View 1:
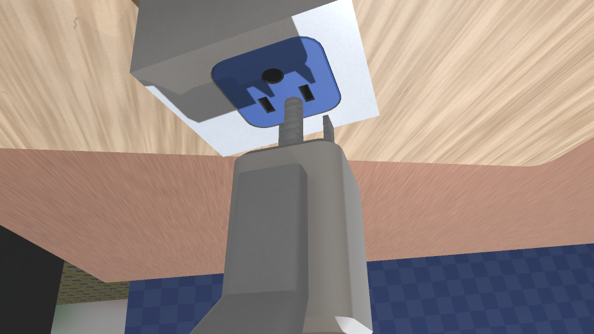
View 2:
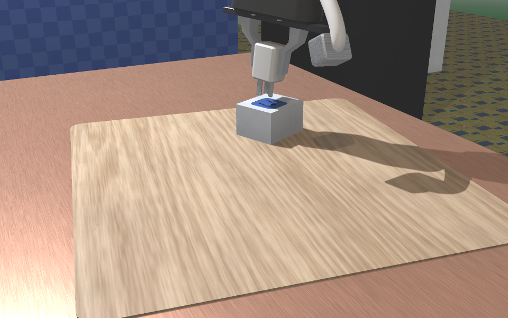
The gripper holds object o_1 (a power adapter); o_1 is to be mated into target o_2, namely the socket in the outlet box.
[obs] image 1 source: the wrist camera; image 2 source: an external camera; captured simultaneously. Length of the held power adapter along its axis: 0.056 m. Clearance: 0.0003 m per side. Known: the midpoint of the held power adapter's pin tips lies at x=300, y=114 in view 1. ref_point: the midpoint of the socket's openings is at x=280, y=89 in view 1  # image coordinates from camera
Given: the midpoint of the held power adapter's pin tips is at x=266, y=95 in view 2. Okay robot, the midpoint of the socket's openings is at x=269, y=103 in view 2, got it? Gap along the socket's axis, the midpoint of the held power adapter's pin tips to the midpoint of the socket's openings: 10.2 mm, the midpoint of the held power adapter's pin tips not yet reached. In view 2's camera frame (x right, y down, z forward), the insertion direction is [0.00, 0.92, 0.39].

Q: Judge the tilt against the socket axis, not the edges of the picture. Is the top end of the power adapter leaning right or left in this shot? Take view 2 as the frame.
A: Right.
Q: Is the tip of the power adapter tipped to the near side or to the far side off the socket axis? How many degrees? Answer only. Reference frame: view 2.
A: near side, 2 deg
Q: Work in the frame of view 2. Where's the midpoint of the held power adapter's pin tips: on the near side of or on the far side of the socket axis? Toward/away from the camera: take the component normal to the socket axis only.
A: near side
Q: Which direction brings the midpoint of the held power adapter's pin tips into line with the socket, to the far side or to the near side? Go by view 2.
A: far side
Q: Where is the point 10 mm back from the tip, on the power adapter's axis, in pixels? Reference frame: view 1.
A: x=301, y=145
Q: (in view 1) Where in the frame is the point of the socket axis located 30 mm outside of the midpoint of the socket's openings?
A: x=289, y=183
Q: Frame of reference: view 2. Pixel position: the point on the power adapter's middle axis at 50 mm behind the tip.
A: x=271, y=49
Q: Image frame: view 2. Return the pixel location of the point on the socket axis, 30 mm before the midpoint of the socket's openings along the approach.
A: x=269, y=76
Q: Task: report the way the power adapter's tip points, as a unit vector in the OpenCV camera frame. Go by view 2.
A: [-0.10, 0.92, 0.37]
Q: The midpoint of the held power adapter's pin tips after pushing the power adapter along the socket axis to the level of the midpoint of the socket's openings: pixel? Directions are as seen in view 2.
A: x=266, y=104
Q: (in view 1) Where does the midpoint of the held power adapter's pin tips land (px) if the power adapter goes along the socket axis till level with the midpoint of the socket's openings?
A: x=297, y=85
